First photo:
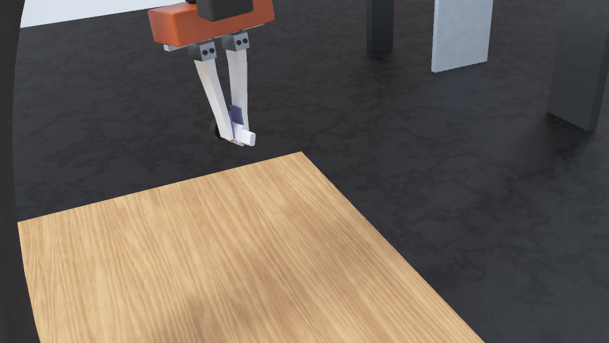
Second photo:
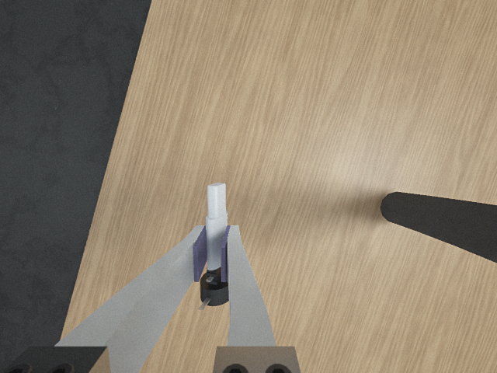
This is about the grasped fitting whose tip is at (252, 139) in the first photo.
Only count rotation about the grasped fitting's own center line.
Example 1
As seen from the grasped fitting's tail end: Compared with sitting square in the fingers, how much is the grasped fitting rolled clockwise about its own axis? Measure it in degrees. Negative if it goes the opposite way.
-17
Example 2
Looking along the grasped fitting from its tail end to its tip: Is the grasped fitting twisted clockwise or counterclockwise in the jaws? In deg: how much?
counterclockwise, 17 degrees
